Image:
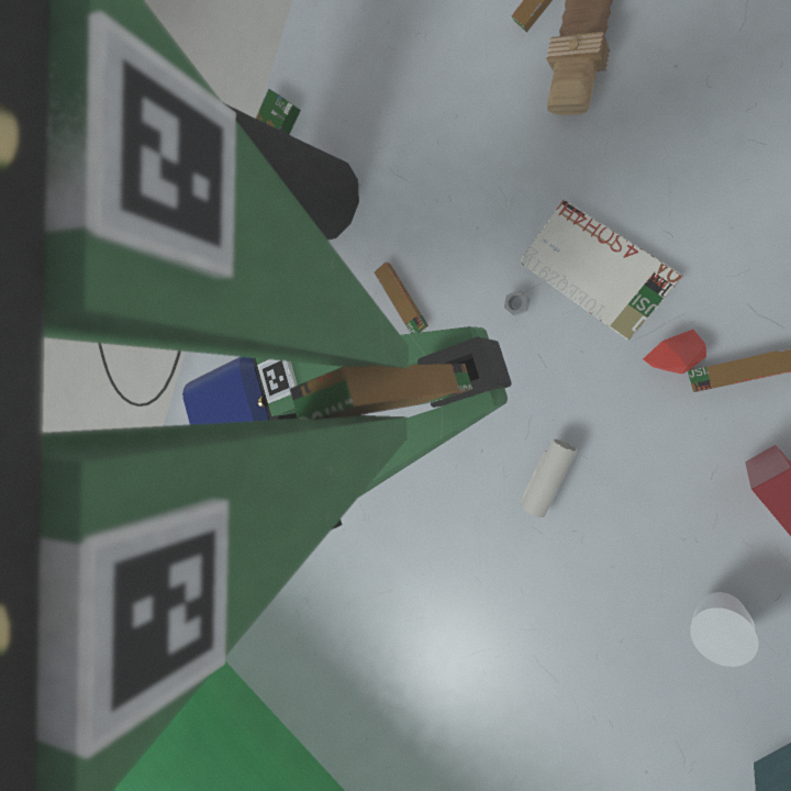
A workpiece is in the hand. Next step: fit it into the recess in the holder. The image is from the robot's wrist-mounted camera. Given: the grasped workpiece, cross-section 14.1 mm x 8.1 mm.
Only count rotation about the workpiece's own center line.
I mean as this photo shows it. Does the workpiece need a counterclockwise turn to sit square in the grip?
no
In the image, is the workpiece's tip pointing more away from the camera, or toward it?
away
